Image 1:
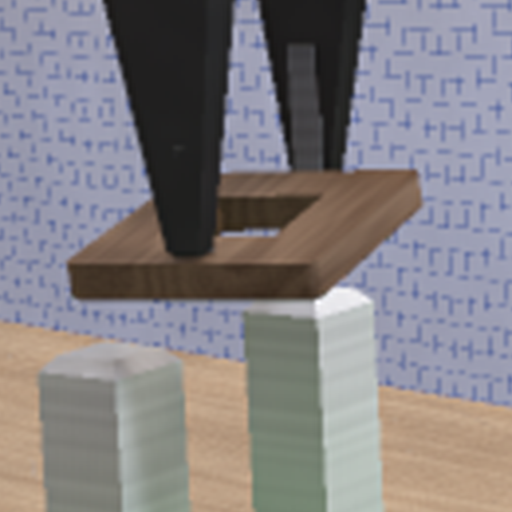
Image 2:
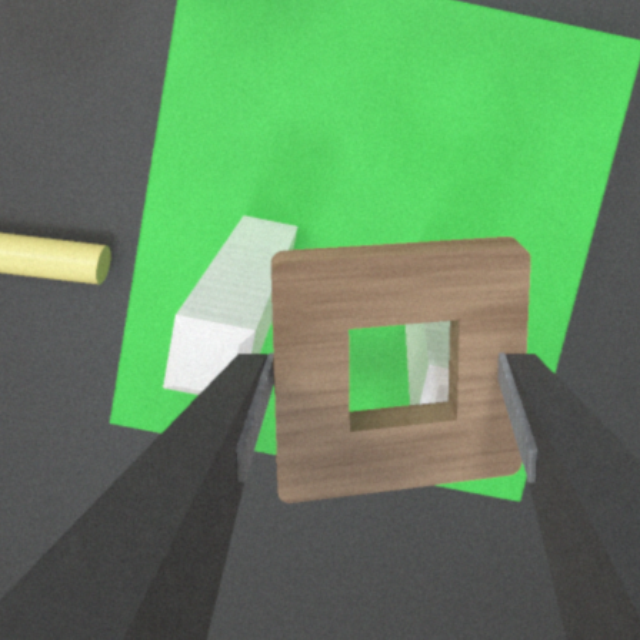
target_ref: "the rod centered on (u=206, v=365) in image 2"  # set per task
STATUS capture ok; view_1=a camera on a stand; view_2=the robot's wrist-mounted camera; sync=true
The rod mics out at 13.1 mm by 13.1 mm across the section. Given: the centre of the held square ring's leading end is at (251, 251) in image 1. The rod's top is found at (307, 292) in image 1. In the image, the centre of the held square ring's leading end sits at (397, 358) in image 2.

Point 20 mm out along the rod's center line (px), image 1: (300, 151)
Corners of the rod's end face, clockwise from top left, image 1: (262, 295), (301, 284), (352, 288), (313, 300)
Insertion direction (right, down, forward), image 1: [0.04, 0.99, 0.10]
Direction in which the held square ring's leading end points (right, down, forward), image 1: [0.14, 0.96, 0.25]
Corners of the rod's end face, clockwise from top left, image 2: (182, 334), (238, 345), (229, 396), (173, 385)
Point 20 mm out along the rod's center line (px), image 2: (169, 438)
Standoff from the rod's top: 11.4 mm
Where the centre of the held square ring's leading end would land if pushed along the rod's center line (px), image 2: (396, 323)
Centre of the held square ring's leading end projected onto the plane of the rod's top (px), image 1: (256, 338)

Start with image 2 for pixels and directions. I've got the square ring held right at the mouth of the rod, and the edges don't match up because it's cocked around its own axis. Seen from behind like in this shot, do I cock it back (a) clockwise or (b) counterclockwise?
a

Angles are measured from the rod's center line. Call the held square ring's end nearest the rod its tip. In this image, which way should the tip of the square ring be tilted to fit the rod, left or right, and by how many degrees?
Right, 11 degrees

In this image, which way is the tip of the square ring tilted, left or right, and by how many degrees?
Left, 11 degrees

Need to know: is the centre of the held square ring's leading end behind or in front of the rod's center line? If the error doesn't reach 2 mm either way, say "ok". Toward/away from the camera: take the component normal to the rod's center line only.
In front

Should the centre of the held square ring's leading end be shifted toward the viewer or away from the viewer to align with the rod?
Away
